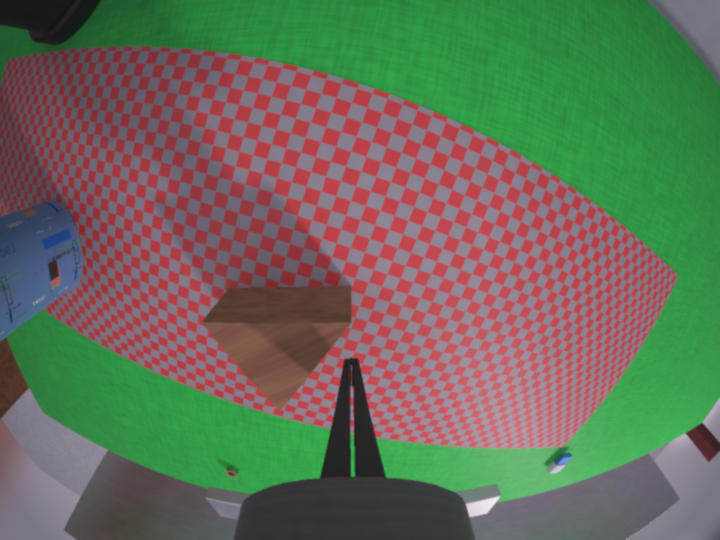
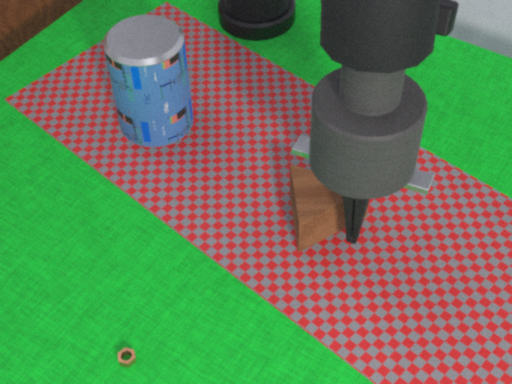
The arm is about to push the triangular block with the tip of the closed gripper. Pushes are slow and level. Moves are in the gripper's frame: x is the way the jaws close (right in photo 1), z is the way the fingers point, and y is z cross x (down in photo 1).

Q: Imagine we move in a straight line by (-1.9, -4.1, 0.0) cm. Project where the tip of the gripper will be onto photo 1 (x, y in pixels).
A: (315, 301)

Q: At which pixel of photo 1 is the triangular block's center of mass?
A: (281, 335)

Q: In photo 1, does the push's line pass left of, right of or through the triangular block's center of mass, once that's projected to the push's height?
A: Right of it

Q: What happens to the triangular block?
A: It slides, and turns counterclockwise by about 30° (seen from above).
